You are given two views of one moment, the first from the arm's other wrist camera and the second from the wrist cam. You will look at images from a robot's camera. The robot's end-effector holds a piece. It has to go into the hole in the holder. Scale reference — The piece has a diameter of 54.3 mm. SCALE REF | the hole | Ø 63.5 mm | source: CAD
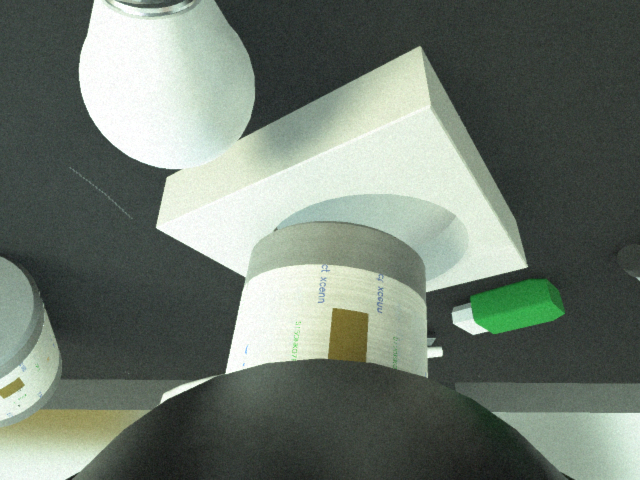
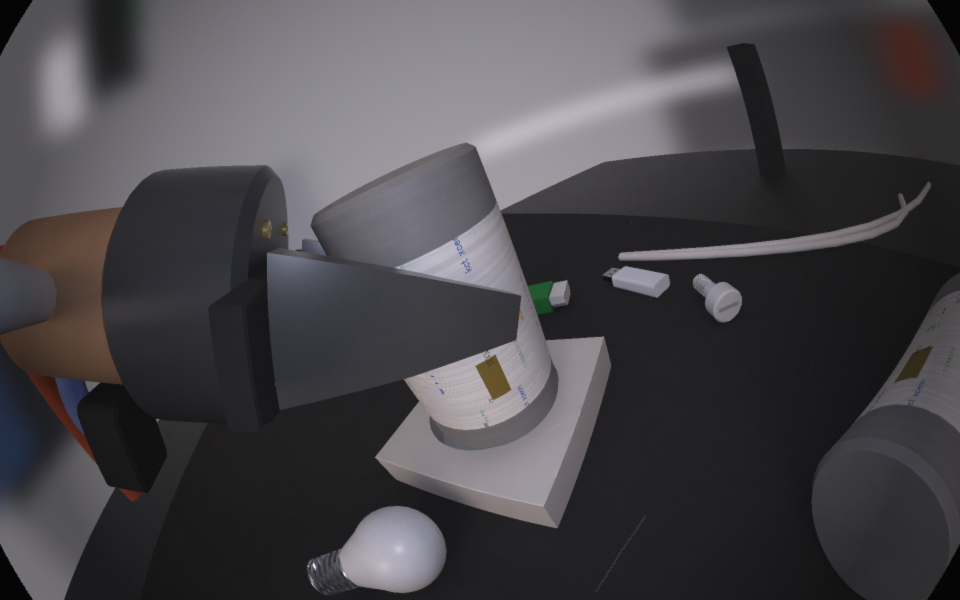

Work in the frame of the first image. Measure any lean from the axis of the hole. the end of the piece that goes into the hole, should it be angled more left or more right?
left
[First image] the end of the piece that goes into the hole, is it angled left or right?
right
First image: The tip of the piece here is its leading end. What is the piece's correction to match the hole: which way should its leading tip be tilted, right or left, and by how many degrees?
Left, 6 degrees
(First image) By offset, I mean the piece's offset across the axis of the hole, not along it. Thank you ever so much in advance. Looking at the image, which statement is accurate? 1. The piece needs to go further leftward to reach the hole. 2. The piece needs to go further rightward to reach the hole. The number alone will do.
2
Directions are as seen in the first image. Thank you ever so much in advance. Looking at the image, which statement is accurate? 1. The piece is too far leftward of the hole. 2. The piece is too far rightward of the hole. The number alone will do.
1
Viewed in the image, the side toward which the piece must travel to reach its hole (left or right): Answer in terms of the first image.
Right
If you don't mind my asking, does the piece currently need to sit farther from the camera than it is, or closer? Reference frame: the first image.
farther
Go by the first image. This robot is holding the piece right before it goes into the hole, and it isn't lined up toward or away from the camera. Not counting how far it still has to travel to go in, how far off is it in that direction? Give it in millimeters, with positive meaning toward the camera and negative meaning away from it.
+1 mm
